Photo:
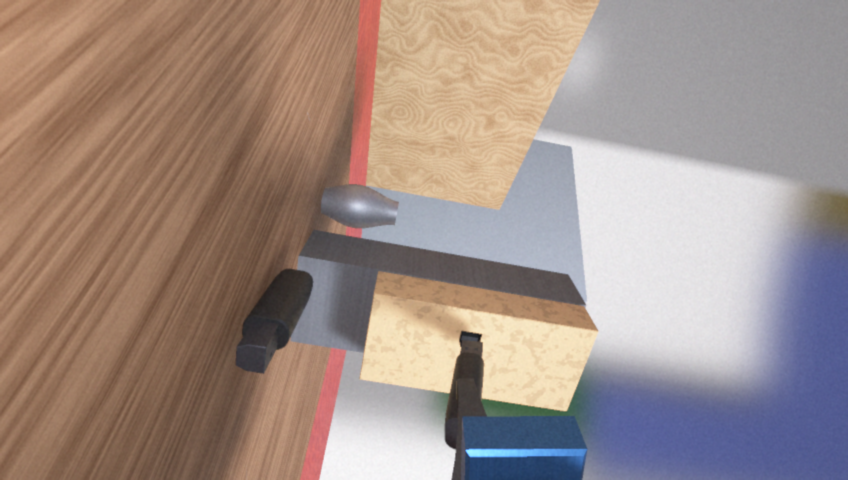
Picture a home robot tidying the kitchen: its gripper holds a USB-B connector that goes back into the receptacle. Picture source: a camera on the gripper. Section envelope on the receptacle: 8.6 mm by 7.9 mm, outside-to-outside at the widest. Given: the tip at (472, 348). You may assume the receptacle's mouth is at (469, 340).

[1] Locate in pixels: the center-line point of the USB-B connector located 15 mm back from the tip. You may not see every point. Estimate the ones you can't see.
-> (469, 372)
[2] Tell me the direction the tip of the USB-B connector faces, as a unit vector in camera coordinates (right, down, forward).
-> [0.17, -0.34, 0.93]
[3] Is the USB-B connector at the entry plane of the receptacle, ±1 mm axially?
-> No
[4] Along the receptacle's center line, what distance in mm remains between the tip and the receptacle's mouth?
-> 5.4 mm
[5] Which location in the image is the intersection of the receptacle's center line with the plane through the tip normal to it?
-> (470, 348)
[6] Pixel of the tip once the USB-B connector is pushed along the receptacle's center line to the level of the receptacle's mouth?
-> (471, 340)
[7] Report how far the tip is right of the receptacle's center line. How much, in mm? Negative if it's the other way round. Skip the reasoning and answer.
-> +0.6
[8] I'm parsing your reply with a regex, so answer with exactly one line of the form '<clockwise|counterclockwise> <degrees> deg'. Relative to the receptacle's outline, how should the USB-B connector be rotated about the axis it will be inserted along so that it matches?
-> clockwise 12 deg
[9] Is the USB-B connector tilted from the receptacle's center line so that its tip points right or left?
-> Right
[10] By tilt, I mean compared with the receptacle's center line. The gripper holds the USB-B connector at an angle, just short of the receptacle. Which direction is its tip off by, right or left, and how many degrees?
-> Right, 9 degrees
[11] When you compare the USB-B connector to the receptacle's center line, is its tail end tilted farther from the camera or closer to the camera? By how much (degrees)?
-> Closer, 5 degrees
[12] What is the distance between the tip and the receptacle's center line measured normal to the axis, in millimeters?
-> 0.6 mm
